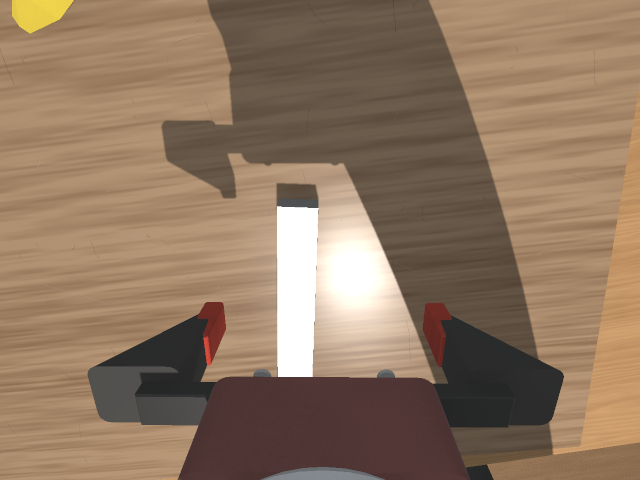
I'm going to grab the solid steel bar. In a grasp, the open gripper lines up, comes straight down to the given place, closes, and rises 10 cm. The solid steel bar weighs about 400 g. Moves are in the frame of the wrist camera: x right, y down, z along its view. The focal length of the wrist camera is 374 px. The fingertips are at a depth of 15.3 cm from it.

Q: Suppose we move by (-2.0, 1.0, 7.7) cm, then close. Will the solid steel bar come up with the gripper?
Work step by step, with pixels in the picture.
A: Open fingertips: (225, 306) and (356, 307)
Their height above the table: 0.5 cm
Way in: clear.
The fingers overlap it by 1.2 cm from their tips.
Width at the pads: 2.1 cm
Once gripped, the pads press on it head-on.
Weight: about 400 g
Center of mass: (296, 313), 0.2 cm horizontally from the middle of where it's gripped
The pads can hold that.
Answer: Yes.

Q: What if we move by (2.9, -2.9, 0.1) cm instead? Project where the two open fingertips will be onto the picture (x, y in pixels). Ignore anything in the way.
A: (295, 245) and (492, 245)

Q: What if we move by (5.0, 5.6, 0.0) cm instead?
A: (346, 452) and (545, 454)

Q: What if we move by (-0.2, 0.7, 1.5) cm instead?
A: (228, 323) and (409, 324)

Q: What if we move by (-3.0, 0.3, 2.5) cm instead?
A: (174, 310) and (344, 311)

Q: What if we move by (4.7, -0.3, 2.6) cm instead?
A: (336, 298) and (506, 298)

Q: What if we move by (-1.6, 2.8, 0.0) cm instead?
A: (187, 384) and (385, 386)

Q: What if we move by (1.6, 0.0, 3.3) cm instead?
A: (273, 302) and (436, 303)

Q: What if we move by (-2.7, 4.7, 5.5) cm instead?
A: (202, 380) and (348, 381)
